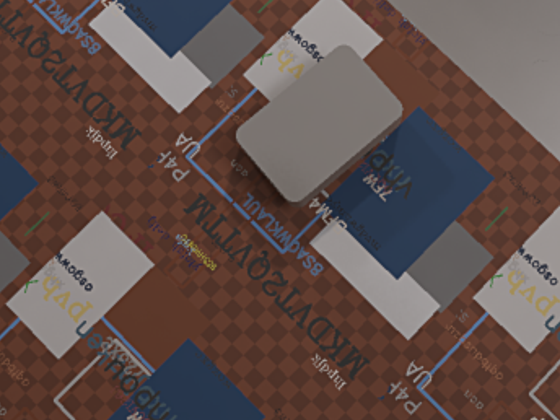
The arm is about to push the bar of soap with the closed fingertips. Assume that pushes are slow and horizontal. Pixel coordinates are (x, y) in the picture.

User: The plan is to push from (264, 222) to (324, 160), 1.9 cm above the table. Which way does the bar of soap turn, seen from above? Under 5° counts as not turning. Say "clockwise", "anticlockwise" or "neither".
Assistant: anticlockwise
